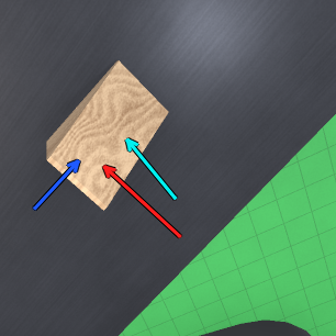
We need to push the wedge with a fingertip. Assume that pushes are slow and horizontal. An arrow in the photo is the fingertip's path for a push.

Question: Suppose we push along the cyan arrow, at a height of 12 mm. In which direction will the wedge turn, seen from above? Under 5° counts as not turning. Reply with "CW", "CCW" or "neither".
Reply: CCW
